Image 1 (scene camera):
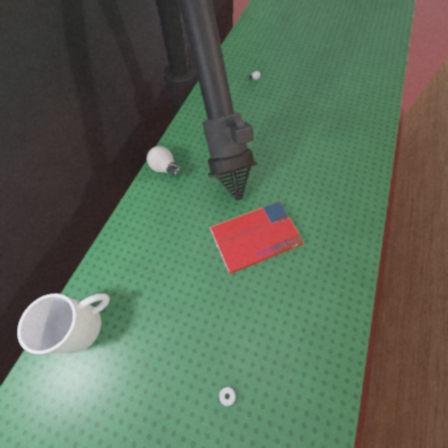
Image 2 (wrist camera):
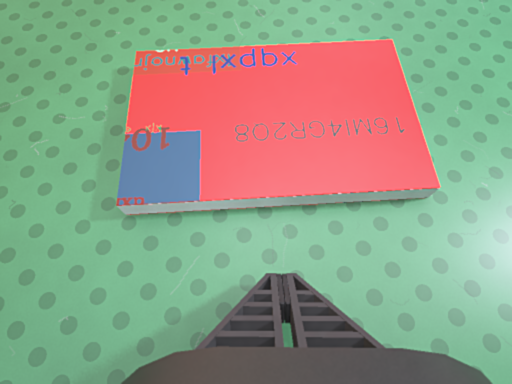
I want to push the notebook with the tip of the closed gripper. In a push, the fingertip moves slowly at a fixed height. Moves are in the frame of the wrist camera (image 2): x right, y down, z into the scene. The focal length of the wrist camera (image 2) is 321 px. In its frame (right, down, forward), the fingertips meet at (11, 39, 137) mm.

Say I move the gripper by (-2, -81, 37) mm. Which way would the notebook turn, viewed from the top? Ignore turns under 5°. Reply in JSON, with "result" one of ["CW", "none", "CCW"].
{"result": "none"}
